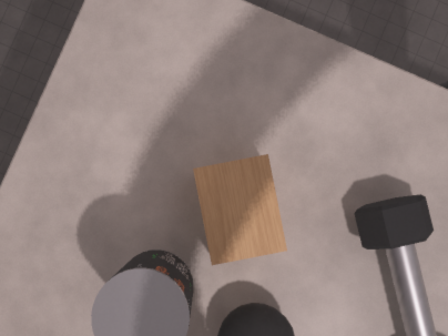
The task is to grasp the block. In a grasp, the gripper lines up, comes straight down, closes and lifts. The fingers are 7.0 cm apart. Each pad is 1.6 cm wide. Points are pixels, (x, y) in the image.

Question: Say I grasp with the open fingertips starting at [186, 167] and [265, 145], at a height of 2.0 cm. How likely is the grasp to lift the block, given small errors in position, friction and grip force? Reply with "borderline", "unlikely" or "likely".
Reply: borderline
